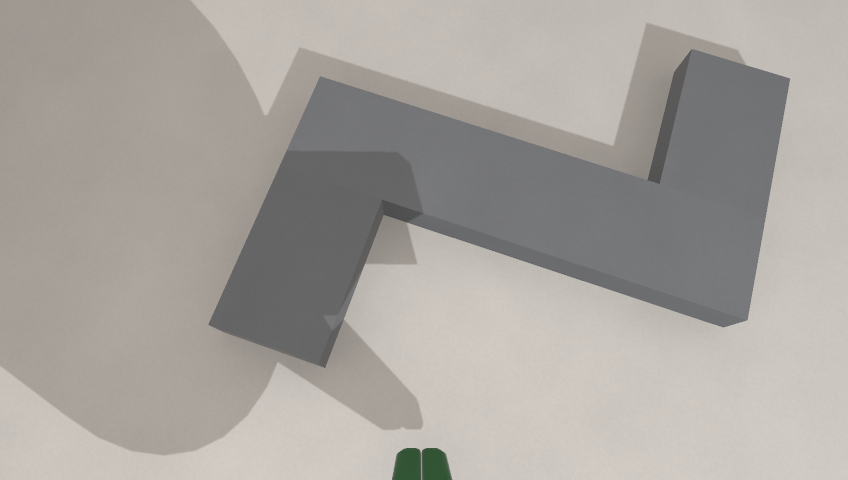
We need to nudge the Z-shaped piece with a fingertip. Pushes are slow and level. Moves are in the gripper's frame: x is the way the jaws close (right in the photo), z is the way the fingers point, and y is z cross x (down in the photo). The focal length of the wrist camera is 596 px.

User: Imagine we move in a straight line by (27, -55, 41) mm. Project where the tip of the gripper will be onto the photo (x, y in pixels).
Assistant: (524, 177)

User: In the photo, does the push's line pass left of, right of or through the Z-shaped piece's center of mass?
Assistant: Through it

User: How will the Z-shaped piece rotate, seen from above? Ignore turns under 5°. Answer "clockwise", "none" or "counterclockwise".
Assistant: none
